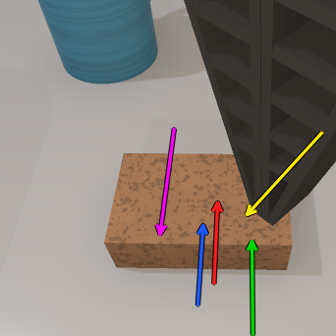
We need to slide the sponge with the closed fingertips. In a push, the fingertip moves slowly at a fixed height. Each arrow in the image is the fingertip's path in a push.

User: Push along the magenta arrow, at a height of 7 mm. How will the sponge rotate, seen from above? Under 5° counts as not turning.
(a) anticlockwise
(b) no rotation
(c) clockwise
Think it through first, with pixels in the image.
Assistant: The push goes from (174, 129) to (160, 233).
In the image, it goes mostly down.
The center of mass is at (202, 209). Projected to the push's height, it's at (203, 216).
The push's line passes left of the center of mass.
Pushing down, left of the center of mass, turns it counterclockwise.
Answer: a
